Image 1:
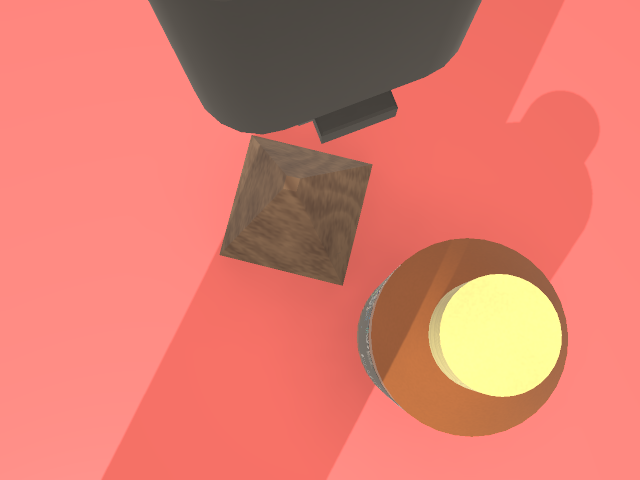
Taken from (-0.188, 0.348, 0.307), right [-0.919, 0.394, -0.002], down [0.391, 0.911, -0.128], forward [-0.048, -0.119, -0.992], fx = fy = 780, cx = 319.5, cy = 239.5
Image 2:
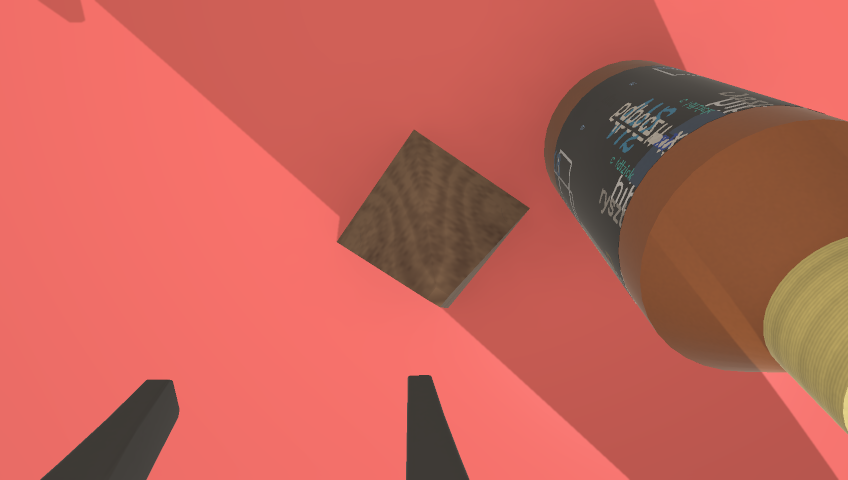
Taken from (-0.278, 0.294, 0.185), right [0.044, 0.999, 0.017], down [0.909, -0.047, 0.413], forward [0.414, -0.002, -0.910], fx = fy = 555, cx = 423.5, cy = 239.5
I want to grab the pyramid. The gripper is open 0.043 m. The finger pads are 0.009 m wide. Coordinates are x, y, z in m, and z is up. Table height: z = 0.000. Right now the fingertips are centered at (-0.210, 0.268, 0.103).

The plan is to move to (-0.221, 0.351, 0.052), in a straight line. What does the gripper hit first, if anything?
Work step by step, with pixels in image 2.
Path of the gripper's tip: (292, 393) to (642, 216)
Height above the table: 0.103 m to 0.052 m
After 0.049 m, a finger hits the bottle at (642, 296).
Answer: The bottle

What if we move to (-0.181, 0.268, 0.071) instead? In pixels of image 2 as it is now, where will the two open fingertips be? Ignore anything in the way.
(250, 401) and (415, 398)
